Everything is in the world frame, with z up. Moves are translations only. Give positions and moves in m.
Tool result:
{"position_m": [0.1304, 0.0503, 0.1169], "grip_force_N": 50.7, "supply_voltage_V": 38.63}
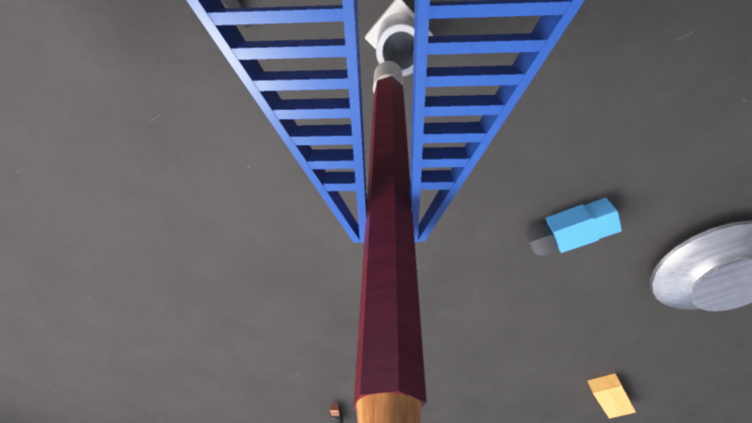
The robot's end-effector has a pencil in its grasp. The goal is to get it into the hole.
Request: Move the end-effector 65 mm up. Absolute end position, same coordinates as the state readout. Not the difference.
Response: [0.1304, 0.0503, 0.1819]
